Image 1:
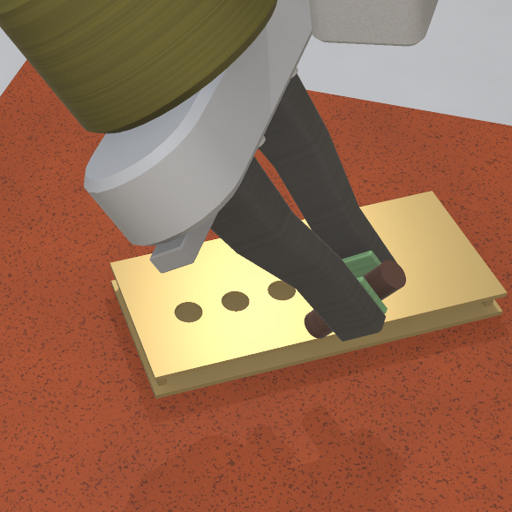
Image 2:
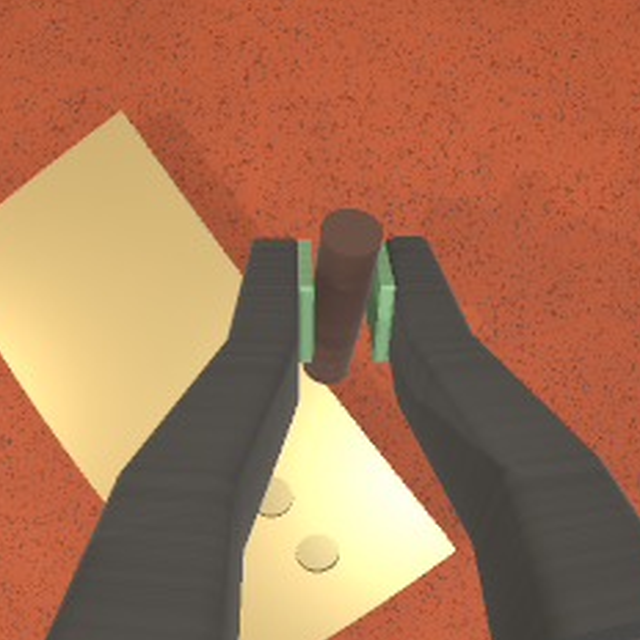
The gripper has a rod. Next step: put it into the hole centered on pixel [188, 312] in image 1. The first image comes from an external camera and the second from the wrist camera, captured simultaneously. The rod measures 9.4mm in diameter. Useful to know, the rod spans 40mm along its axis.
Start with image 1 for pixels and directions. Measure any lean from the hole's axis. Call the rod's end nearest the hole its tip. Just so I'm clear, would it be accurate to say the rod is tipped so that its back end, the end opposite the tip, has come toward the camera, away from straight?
Yes

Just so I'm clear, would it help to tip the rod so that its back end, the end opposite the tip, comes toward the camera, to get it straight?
No

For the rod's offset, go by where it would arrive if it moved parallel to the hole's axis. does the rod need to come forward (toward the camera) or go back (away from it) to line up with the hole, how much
back, 12.3 mm

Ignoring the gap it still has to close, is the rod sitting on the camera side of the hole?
Yes

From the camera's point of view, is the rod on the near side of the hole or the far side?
The near side.

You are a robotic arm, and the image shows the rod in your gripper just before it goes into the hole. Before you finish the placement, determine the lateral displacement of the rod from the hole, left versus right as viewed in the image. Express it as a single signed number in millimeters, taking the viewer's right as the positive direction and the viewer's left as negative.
+42.8 mm

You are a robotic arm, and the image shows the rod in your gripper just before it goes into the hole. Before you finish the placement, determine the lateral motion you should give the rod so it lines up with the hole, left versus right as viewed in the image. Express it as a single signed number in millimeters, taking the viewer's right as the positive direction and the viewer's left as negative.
-42.8 mm

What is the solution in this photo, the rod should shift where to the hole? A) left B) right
A

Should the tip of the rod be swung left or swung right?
It should be swung right.
